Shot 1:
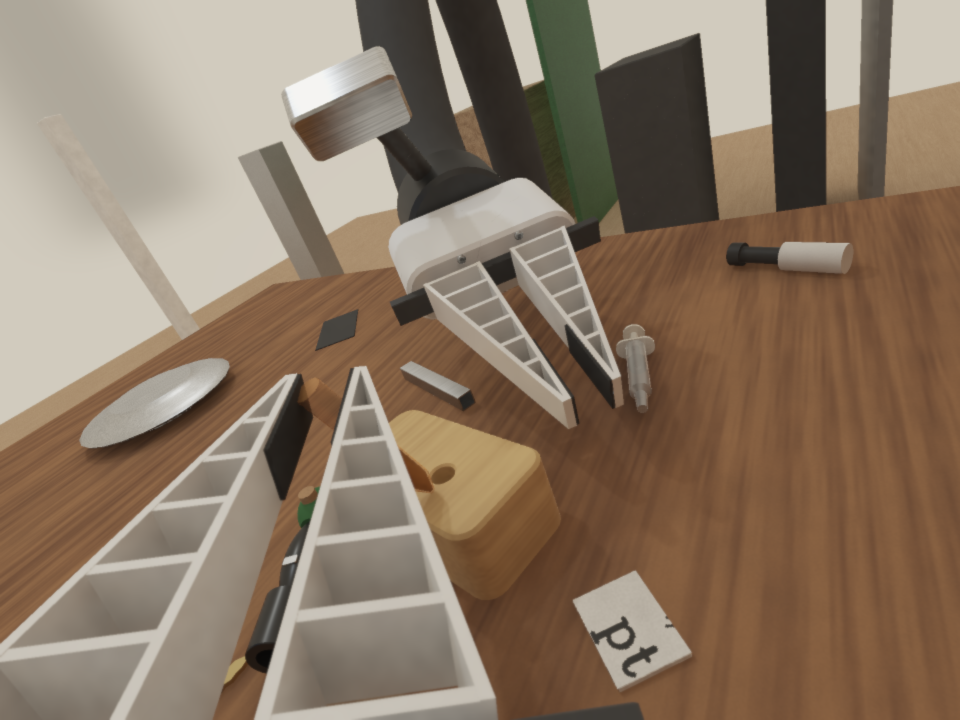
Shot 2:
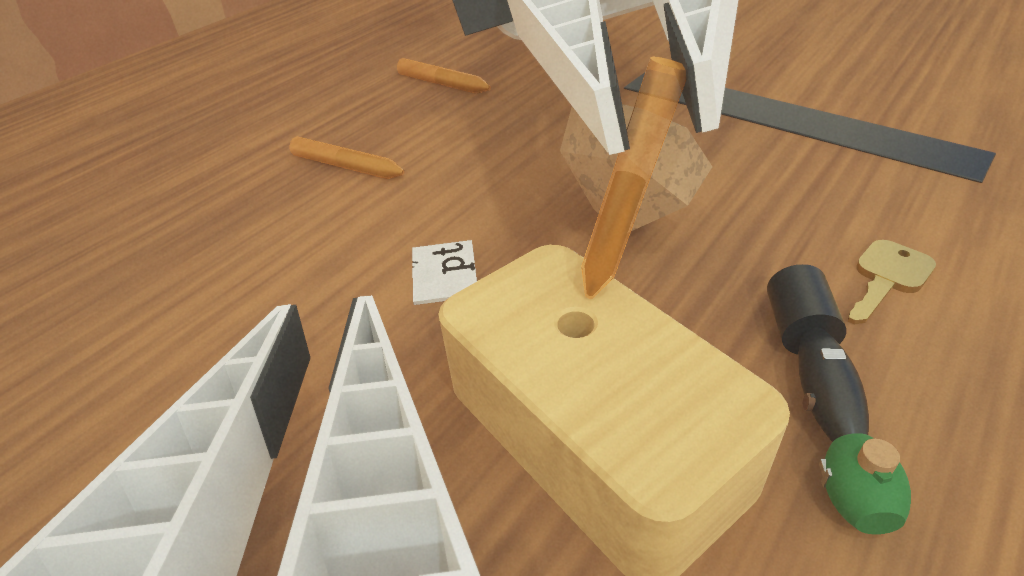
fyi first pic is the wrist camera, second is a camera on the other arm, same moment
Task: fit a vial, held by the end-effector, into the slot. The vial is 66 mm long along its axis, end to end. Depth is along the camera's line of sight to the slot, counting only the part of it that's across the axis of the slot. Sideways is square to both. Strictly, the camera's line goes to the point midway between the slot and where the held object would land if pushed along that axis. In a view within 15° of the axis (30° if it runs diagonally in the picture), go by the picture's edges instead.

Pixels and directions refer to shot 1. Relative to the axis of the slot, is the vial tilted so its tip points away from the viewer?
Yes
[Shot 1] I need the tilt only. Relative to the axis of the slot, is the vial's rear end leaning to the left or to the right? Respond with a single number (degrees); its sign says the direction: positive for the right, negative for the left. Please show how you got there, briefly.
Tip at (432, 490)
50 mm back along its center line: (341, 417)
If it were straight, that would be at (380, 383)
The difference has a component of 48.4 px to the left
At about 3.09 px/mm, that's 48.4 / 3.09 = 15.7 mm
Its rear end leans asin(15.7 / 50) = 18° that way, so its tip points to the right
Final answer: -18
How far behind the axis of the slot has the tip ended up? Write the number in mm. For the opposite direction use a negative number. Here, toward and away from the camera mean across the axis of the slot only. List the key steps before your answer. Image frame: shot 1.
Shot 1: tip at (432, 490), slot at (442, 473)
Shot 2: tip at (589, 296), slot at (575, 322)
Let g be the gap along the axis, d the offset away from shot 1's camera, and s the offset to the right in shot 1
s ≈ -6.3 mm
In shot 1 it looks -4.0 mm out along the axis: 0.8 g + 0.6 d + 0.01 s = -4.0
In shot 2 it looks 7.3 mm out along the axis: 0.7 g - 0.68 d - 0.21 s = 7.3
Solving: g = 0.9 mm, d = -7.8 mm
Final answer: -7.8
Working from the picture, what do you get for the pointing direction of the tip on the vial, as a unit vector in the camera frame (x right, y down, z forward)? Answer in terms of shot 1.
[0.54, 0.62, 0.58]
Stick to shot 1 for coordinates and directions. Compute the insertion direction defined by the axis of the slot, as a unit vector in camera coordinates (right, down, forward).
[0.31, 0.83, 0.46]
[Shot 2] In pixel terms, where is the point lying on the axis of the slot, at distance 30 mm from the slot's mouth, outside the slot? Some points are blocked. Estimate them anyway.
(576, 235)
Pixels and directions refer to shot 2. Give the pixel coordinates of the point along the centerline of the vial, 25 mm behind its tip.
(616, 218)
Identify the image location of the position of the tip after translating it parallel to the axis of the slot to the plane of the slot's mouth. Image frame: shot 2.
(589, 298)
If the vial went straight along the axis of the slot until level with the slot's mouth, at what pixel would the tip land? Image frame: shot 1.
(433, 492)
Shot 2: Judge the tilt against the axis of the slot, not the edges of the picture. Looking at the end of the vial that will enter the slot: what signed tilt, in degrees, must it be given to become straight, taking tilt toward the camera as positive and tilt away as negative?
-12°
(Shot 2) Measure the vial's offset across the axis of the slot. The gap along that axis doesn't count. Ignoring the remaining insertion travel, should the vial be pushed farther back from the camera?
No.
